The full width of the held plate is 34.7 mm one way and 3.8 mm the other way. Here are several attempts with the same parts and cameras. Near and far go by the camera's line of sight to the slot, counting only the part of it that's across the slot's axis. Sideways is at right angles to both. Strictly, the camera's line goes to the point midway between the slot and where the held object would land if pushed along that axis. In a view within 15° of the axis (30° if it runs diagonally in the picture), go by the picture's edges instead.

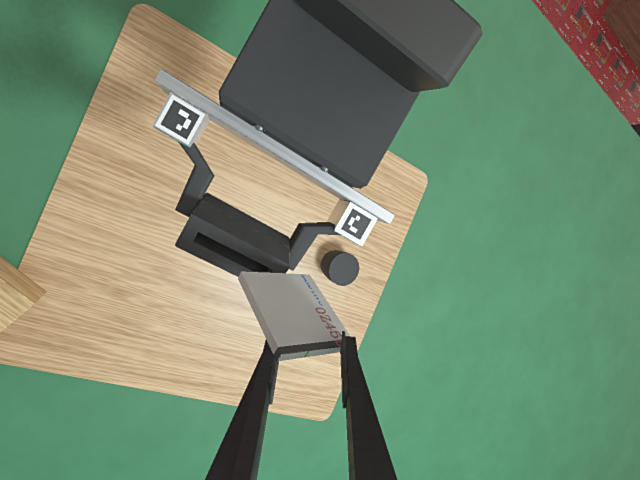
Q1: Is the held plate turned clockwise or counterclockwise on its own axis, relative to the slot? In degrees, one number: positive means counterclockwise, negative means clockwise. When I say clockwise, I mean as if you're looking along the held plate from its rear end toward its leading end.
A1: 7

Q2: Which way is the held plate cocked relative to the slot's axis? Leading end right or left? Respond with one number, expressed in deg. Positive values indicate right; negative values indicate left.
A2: -27

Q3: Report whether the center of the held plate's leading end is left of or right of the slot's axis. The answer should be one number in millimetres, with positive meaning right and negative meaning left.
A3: 18.9

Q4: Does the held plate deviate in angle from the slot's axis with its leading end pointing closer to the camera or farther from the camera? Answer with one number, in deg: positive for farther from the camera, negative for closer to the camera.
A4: -14

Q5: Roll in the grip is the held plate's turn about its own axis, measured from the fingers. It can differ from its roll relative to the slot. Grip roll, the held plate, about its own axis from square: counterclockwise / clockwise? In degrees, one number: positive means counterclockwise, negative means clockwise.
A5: -28

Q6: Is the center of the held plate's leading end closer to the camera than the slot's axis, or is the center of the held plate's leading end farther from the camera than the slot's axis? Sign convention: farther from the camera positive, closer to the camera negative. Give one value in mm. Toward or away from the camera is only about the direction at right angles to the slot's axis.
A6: 2.1

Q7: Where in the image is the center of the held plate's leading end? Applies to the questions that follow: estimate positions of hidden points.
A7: x=275, y=276

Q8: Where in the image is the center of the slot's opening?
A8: x=234, y=256

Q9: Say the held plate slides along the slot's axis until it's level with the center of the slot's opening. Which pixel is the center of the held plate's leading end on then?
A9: x=276, y=266

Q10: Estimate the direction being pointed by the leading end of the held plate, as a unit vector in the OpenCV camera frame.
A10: [-0.46, -0.62, 0.63]

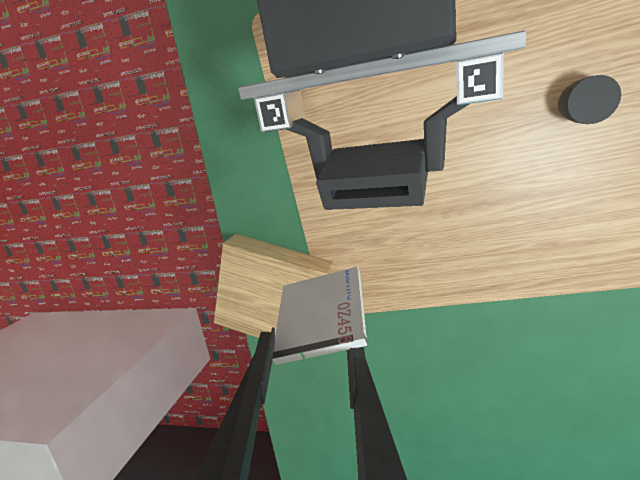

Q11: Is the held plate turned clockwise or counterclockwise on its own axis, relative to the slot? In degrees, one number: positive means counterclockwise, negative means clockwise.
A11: 6

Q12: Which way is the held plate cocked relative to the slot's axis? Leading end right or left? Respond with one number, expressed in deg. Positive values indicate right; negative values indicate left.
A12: -12

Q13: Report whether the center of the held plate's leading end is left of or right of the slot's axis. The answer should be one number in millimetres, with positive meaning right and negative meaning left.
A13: -6.9

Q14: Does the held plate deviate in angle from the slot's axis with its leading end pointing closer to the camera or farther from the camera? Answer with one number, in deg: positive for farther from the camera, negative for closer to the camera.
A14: 12

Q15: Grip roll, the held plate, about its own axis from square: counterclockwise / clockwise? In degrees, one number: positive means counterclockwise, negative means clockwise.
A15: 23

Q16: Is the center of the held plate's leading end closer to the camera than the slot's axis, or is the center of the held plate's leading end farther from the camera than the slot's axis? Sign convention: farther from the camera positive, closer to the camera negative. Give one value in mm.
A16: 27.2

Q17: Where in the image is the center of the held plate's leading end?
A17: x=321, y=279

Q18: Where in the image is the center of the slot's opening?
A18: x=368, y=193

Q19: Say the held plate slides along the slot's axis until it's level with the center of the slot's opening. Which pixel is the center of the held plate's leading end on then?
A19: x=339, y=229

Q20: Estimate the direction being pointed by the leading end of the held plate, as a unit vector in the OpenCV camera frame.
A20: [0.03, -0.56, 0.83]

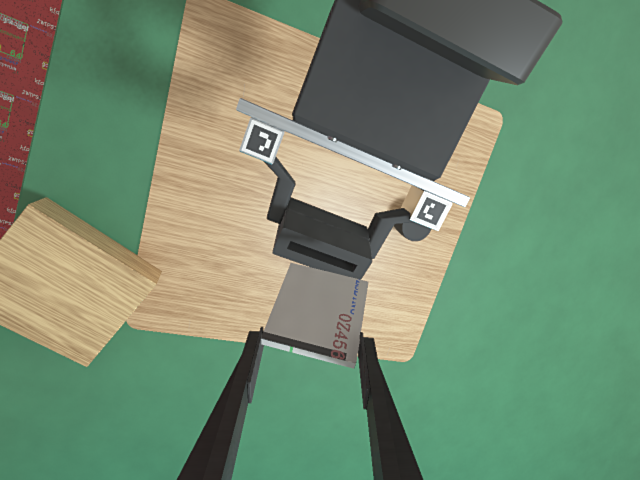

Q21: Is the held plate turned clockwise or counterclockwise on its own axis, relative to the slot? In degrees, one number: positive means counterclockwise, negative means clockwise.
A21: 15

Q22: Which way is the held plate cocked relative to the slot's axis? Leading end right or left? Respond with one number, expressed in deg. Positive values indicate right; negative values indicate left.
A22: 10

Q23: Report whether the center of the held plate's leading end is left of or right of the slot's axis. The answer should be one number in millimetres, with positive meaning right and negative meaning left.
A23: 3.1

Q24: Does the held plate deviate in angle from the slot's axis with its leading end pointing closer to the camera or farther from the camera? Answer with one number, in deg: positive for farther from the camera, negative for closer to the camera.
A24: -6

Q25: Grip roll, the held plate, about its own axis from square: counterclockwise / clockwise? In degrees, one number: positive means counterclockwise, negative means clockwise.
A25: -5

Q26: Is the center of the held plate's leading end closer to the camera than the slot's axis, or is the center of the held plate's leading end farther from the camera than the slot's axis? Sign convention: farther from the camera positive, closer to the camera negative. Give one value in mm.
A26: -6.8

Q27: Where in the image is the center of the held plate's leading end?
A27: x=328, y=274

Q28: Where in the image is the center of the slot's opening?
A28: x=322, y=257

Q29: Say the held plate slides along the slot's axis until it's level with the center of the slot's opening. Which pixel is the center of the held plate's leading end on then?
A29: x=329, y=245

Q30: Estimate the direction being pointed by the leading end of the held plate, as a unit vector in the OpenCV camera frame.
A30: [0.21, -0.63, 0.75]

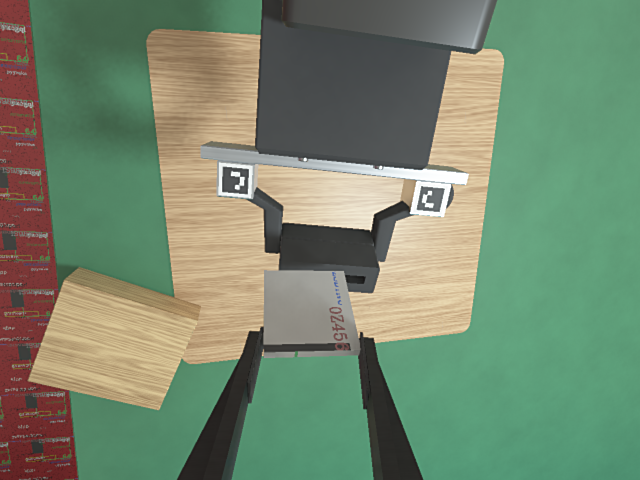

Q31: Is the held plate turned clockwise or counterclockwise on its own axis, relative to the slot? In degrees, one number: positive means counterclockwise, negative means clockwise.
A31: 0

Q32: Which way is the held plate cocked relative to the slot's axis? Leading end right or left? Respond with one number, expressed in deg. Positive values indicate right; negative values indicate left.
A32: -4

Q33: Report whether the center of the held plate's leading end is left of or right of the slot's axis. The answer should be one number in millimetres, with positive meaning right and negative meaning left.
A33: -10.8

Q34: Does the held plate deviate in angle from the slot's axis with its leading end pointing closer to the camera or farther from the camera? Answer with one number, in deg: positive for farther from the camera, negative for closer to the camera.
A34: -4

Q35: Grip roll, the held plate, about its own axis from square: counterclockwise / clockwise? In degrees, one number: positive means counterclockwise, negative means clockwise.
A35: -4

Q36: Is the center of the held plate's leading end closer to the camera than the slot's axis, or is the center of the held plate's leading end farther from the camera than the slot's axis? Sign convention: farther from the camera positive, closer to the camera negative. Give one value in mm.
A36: -12.3

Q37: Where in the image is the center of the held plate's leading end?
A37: x=304, y=273

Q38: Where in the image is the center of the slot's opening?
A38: x=328, y=277

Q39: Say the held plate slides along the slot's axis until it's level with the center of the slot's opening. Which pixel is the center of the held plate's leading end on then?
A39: x=304, y=258

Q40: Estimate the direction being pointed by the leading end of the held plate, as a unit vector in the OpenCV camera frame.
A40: [-0.11, -0.64, 0.76]

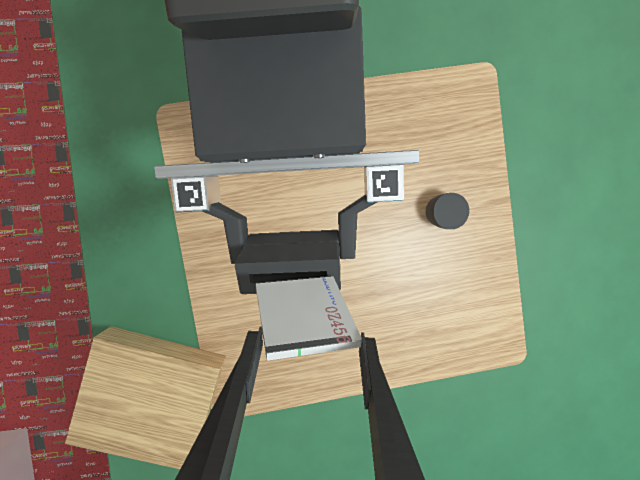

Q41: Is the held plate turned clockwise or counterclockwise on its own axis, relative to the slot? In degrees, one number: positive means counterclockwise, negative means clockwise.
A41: -7

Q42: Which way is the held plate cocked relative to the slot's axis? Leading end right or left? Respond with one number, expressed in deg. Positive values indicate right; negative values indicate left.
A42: -16

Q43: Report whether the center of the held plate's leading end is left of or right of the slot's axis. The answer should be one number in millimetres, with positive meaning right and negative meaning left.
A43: 3.6

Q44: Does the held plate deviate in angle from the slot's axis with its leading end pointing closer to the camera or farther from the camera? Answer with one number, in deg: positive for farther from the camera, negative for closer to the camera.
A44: -1

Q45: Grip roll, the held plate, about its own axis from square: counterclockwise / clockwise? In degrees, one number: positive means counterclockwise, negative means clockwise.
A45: -1

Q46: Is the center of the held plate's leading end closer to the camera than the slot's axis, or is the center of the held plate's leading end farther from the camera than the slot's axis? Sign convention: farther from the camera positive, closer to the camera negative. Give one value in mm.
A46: -1.5

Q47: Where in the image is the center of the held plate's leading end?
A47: x=295, y=283

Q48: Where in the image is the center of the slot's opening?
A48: x=288, y=277

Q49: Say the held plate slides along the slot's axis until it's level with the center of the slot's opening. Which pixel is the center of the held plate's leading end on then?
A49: x=296, y=276

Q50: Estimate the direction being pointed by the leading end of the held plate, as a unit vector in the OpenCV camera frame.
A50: [-0.24, -0.49, 0.84]

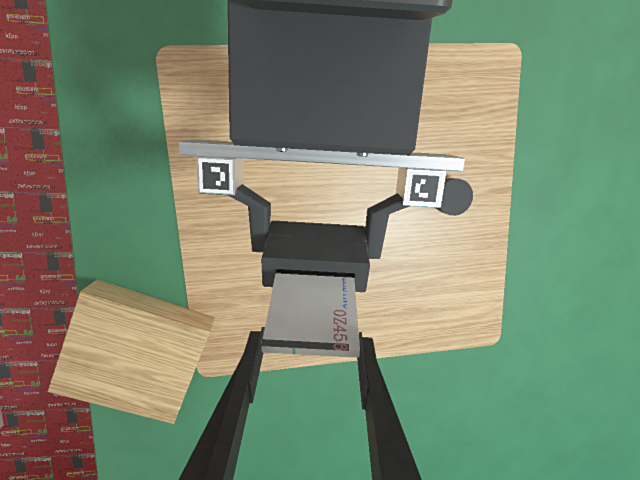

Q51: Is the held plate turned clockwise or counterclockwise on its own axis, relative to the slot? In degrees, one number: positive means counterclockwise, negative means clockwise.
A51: 0

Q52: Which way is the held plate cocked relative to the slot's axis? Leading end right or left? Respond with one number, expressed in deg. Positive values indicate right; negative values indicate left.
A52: 0

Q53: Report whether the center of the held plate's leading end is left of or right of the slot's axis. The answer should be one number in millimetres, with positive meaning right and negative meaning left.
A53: 0.0

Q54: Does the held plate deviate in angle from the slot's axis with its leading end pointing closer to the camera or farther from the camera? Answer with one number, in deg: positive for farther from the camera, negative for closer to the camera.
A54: 0

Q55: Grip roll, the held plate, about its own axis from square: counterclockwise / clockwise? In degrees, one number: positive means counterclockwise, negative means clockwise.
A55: 0

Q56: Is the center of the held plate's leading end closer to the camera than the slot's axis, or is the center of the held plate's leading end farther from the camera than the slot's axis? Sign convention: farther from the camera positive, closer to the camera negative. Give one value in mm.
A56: 0.0

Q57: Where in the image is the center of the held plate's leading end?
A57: x=314, y=278

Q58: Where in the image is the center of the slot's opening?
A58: x=315, y=275

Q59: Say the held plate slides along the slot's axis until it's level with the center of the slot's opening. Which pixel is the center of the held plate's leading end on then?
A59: x=315, y=275

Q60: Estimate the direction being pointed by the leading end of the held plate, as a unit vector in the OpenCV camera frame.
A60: [0.03, -0.56, 0.83]

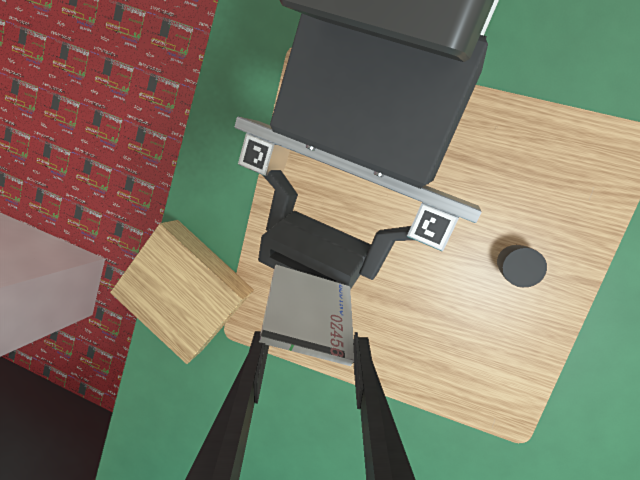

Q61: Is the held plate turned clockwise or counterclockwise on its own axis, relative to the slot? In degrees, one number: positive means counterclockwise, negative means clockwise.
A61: -8

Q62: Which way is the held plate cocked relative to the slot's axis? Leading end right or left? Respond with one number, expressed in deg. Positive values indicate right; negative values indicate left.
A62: -22

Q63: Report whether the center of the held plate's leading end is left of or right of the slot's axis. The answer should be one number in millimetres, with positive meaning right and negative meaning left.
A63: 6.7

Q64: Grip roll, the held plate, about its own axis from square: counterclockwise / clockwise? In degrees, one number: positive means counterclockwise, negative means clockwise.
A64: -17

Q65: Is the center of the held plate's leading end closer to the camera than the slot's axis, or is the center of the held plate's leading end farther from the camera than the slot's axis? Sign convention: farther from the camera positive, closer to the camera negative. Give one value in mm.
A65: -8.2

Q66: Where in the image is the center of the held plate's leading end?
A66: x=312, y=278

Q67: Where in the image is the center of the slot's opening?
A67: x=301, y=268

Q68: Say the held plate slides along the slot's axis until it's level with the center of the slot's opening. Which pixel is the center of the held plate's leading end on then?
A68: x=321, y=268

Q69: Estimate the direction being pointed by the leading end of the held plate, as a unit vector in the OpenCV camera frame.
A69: [0.03, -0.56, 0.83]

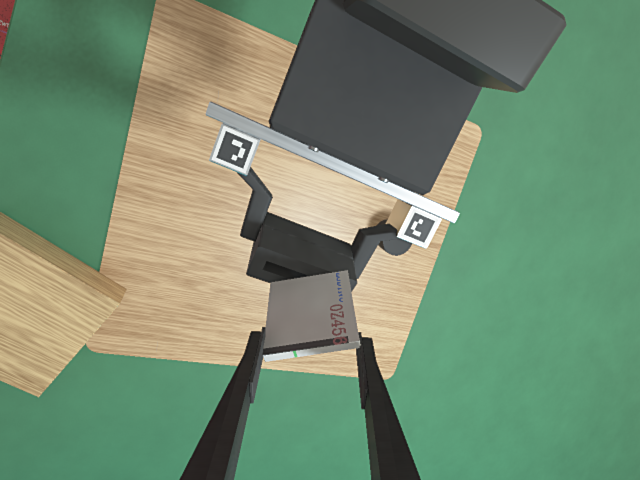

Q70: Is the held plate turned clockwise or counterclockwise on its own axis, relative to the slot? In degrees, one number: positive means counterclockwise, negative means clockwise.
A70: 35

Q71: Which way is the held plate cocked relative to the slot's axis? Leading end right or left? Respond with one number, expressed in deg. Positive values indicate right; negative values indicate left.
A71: -1

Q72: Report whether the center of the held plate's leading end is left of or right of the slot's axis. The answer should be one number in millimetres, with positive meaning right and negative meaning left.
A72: 3.2

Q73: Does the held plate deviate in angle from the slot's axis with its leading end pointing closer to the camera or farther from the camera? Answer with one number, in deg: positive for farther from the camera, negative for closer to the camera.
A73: -1

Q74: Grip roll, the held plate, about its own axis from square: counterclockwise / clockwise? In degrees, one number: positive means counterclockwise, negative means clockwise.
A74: 13

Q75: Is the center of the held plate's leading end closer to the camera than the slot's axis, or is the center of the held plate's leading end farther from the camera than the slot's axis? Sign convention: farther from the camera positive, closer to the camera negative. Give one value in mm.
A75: -0.4

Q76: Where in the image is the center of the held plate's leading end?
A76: x=309, y=279

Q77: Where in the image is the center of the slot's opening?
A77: x=302, y=278

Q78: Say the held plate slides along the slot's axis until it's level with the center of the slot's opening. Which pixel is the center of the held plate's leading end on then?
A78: x=309, y=277

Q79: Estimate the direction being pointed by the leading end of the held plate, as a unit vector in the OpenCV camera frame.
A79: [-0.04, -0.55, 0.83]
